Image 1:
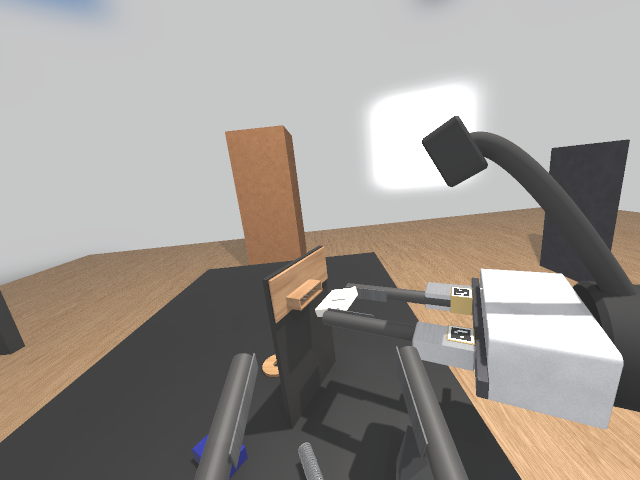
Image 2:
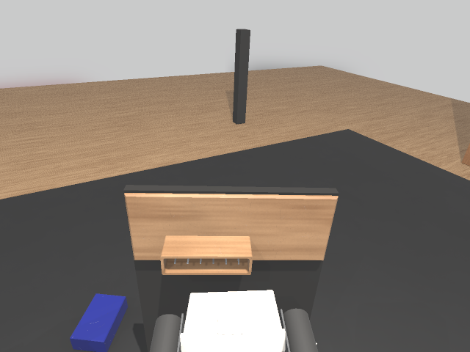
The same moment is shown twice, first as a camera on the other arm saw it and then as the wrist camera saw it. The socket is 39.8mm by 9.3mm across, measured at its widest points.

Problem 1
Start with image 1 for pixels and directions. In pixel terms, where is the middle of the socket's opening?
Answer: (311, 294)

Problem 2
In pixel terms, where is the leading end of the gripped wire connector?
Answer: (325, 302)

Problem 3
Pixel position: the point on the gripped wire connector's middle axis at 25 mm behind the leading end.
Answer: (346, 300)

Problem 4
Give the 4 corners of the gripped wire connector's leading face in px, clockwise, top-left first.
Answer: (332, 289), (334, 296), (317, 317), (314, 309)

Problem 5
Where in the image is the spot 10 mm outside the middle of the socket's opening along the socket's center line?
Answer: (320, 295)

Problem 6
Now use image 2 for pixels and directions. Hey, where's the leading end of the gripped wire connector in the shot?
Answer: (232, 298)

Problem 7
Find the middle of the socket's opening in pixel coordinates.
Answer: (206, 265)

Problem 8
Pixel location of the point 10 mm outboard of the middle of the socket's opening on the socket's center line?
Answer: (205, 282)

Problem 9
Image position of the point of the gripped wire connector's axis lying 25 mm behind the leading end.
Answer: (233, 339)

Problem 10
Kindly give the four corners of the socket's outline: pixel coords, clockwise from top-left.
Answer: (163, 258), (249, 258), (248, 273), (164, 273)

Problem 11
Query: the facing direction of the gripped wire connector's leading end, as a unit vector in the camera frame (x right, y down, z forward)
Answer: [-0.02, -0.27, 0.96]

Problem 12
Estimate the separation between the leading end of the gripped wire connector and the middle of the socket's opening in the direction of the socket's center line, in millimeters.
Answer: 7.0 mm

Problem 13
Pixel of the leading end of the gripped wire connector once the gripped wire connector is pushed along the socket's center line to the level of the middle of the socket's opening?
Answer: (231, 287)

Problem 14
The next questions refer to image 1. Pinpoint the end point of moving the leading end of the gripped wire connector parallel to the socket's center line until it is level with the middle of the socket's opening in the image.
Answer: (319, 301)

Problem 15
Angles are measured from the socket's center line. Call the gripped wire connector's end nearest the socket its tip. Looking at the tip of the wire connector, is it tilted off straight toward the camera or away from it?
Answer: Away

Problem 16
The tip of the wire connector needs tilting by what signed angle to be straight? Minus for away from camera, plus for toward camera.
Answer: +8°

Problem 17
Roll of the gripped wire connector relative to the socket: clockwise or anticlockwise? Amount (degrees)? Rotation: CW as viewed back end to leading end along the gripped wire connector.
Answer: anticlockwise, 3 degrees

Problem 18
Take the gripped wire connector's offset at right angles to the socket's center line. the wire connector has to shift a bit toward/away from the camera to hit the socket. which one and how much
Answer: toward, 17.6 mm

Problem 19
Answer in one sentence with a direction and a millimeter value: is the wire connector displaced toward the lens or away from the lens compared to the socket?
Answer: It is displaced 17.6 mm away from the lens.

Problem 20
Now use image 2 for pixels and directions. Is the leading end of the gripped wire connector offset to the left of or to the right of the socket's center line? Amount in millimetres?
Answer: right, 11.9 mm

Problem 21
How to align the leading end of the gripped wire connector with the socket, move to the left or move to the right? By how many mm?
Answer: left, 11.9 mm
